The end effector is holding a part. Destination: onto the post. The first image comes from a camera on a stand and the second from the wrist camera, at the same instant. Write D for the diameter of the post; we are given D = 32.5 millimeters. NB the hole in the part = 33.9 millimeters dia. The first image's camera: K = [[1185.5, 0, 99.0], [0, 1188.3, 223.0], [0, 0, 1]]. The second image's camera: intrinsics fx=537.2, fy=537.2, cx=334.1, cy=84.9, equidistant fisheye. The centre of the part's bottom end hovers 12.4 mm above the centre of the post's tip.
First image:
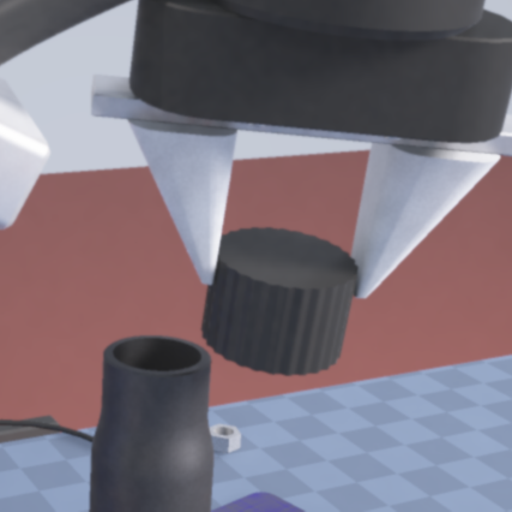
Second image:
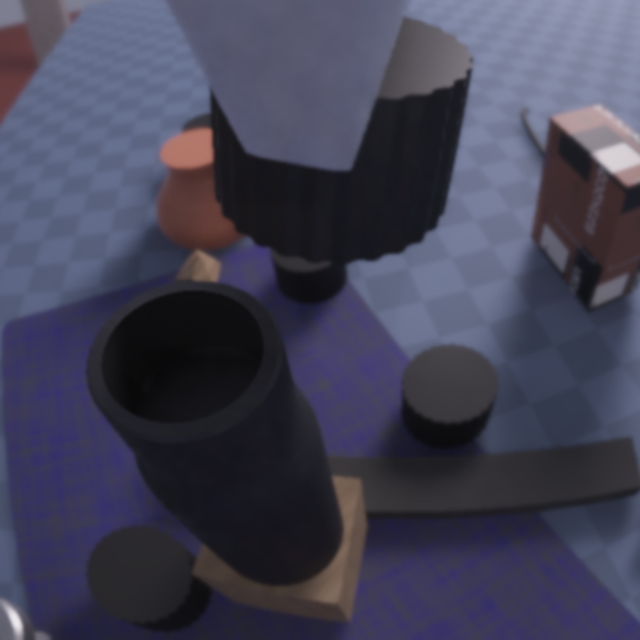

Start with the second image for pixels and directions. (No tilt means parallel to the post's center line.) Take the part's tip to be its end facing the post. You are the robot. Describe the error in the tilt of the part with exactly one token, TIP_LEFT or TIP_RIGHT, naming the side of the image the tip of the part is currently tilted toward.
TIP_LEFT
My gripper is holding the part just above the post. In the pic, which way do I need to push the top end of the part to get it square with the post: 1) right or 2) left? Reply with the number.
2
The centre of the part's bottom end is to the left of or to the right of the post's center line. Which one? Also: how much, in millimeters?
right, 30.5 mm
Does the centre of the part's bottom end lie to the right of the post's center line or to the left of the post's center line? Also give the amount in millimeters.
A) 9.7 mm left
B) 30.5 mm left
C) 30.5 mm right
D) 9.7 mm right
C
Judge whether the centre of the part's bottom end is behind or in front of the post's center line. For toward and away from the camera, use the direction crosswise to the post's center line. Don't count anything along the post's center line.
behind
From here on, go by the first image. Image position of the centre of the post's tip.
[157, 353]
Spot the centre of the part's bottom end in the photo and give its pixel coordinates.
[270, 339]
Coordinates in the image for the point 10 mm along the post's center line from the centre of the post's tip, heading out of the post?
[158, 322]
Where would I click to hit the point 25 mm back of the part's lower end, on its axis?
[285, 259]
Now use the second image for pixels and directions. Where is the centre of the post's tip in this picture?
[180, 351]
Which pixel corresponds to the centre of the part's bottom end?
[330, 185]
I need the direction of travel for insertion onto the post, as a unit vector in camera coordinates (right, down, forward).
[0.08, 0.89, 0.44]
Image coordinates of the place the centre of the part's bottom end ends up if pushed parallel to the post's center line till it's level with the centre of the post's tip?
[336, 238]
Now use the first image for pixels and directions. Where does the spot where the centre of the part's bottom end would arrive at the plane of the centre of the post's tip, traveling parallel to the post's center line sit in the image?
[267, 380]
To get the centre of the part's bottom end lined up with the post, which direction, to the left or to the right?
left
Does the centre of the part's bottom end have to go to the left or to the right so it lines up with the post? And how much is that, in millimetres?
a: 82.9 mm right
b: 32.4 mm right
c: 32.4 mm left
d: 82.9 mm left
c
